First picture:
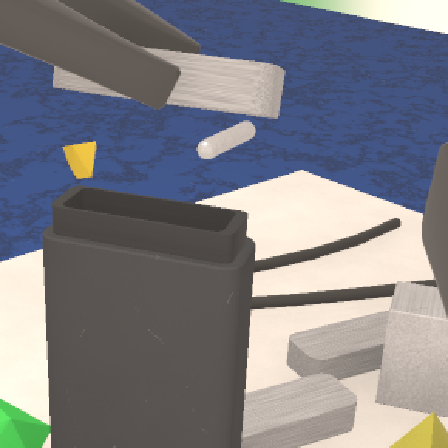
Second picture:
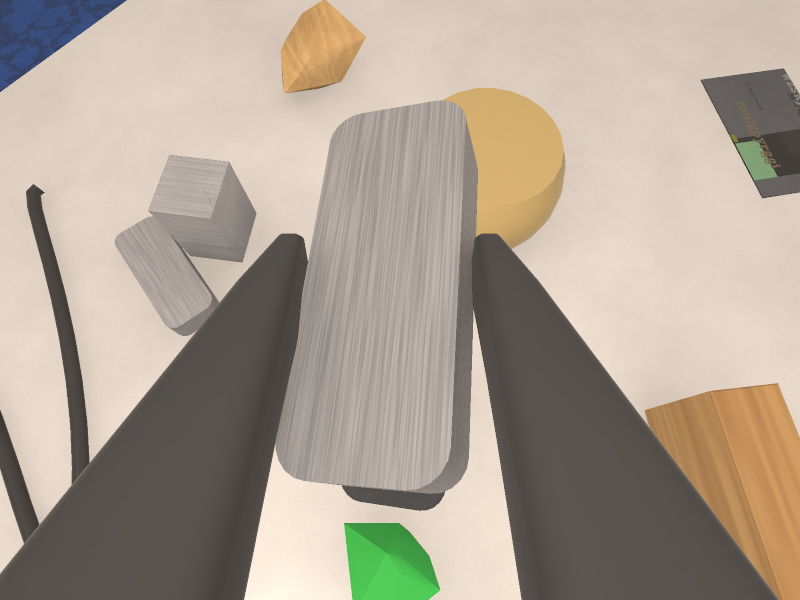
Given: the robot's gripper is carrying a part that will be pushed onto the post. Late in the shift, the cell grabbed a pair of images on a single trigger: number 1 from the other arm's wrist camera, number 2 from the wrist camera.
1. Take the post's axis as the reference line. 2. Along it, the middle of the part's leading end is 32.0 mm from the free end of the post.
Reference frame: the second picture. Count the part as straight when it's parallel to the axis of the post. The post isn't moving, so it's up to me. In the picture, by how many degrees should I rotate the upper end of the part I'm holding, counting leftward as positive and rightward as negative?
-17°
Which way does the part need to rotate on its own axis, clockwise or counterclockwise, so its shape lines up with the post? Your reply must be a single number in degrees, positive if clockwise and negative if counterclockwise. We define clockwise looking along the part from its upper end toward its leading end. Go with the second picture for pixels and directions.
3
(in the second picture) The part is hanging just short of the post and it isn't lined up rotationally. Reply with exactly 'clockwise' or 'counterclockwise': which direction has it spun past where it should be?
counterclockwise
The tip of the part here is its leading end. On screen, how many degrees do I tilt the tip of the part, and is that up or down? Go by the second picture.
3°, up
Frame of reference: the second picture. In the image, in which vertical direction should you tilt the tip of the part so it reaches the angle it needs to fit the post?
Up
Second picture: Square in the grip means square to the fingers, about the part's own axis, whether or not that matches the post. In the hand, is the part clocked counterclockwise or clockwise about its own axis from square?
clockwise
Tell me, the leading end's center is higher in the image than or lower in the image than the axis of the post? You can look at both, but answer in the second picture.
higher
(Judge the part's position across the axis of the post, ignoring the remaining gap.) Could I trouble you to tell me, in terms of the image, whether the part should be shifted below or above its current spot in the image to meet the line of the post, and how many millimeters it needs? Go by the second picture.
Below, 4.0 mm
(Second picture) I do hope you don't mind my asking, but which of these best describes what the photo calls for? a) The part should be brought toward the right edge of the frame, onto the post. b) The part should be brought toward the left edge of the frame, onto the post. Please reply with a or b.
a
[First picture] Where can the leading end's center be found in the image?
(165,102)
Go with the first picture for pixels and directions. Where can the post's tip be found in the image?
(149,208)
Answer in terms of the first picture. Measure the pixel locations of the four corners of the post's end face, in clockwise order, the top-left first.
(47,205), (75,184), (250,211), (232,236)
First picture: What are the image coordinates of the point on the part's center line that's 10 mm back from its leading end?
(170,66)
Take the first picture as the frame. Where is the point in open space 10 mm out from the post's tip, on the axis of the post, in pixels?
(149,176)
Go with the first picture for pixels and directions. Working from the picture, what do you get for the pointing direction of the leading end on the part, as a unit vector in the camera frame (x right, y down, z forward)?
[-0.14, 0.98, 0.15]
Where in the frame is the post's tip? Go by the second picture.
(407,364)
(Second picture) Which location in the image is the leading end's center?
(404,299)
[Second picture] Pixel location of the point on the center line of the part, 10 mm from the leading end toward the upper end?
(386,274)
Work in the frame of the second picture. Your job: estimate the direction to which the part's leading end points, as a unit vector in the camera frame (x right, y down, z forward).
[0.30, 0.39, 0.87]
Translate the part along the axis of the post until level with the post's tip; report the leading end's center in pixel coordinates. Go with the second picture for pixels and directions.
(403,347)
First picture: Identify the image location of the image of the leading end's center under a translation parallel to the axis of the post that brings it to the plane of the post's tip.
(163,208)
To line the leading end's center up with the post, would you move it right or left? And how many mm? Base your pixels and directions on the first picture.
left, 4.2 mm
